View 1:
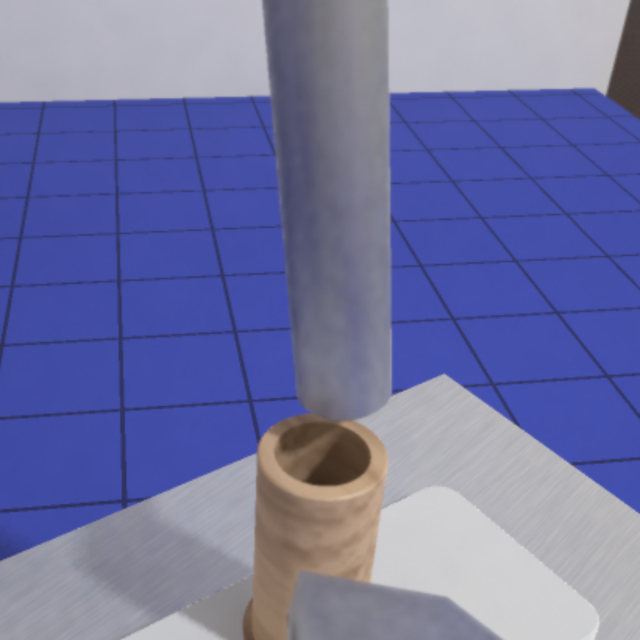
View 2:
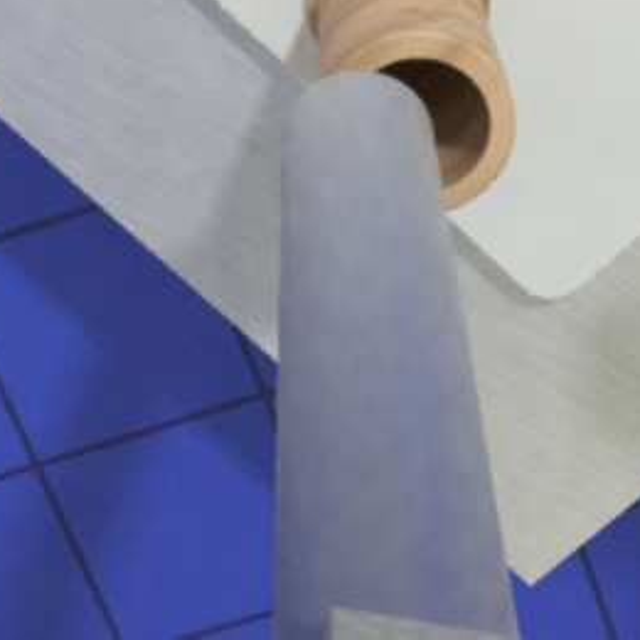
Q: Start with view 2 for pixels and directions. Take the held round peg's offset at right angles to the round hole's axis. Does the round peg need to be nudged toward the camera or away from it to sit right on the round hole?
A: Away from it

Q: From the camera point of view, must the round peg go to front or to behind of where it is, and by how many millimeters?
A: To behind, 3.4 mm

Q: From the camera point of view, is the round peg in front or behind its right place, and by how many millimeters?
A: In front, 3.4 mm

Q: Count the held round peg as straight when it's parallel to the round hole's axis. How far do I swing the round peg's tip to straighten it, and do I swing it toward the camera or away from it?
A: 6.8°, away from the camera

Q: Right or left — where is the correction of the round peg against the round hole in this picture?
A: Right

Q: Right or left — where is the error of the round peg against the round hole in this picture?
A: Left
